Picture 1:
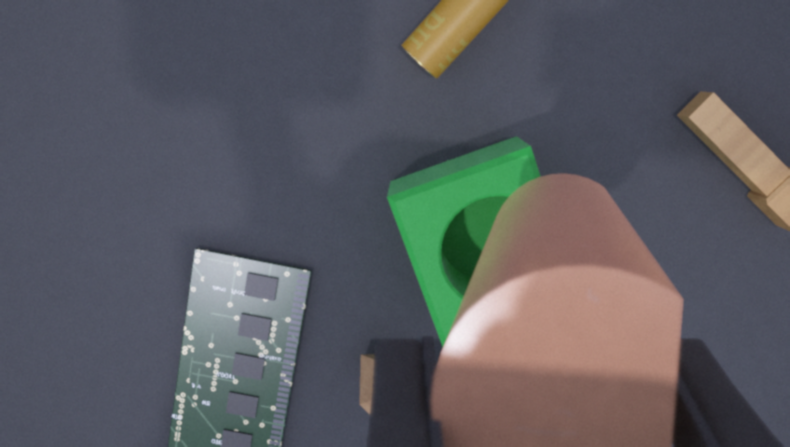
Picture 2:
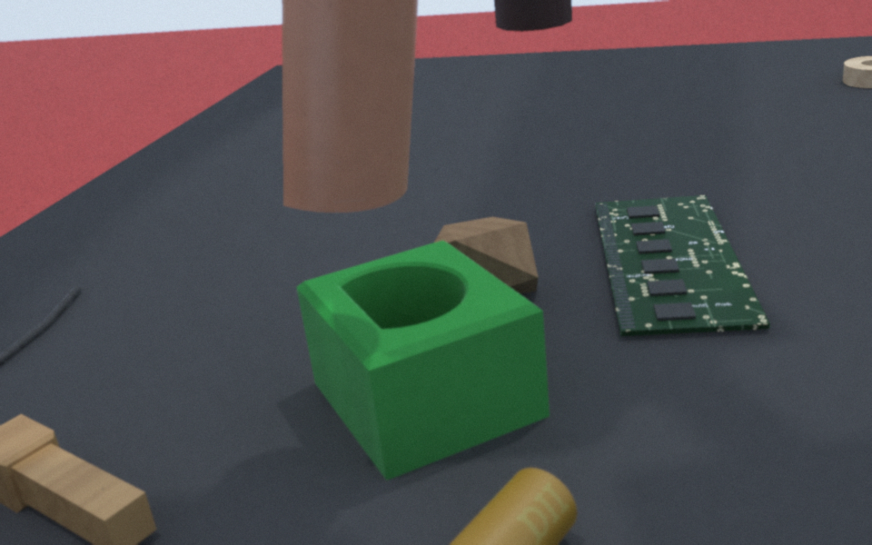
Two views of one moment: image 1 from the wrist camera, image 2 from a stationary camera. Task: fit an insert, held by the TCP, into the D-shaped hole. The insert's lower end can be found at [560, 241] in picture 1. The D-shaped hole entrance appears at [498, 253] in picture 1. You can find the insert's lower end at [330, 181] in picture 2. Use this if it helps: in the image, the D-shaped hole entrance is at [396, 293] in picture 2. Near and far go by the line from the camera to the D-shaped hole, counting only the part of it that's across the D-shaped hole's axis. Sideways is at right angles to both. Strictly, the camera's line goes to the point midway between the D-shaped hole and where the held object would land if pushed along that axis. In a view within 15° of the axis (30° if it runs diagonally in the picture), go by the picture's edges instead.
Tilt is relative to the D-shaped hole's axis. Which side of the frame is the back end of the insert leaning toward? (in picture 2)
Right
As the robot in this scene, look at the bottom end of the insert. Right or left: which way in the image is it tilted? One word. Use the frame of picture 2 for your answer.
left
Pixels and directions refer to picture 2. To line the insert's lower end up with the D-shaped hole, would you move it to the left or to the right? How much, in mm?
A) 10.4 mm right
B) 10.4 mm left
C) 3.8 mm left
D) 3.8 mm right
A
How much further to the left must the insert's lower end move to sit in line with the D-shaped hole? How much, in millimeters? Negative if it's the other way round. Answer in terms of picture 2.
-10.4
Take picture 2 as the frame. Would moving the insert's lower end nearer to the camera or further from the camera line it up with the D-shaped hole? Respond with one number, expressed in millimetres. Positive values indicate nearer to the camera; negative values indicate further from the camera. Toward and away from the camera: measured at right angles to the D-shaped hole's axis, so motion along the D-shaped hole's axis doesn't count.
-11.1
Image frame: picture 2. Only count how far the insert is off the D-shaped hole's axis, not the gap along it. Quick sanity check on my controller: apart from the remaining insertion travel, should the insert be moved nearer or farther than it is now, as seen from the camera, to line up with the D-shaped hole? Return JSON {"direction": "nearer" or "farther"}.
{"direction": "farther"}
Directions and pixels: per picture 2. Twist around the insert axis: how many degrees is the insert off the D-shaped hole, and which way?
20°, clockwise
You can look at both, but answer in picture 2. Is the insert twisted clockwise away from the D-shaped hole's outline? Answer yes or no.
Yes
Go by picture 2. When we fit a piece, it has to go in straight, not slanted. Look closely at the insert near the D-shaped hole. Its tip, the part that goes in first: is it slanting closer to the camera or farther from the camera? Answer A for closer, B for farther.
B
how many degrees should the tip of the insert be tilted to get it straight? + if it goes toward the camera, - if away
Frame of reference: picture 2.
+3°
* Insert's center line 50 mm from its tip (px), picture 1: [567, 299]
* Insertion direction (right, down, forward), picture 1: [0.03, -0.21, 0.98]
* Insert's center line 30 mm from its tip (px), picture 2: [333, 33]
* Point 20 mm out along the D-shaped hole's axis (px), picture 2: [385, 213]
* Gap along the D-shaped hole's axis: 32.9 mm
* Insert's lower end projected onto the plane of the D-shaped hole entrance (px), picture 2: [354, 322]
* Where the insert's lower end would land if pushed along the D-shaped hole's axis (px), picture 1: [537, 213]
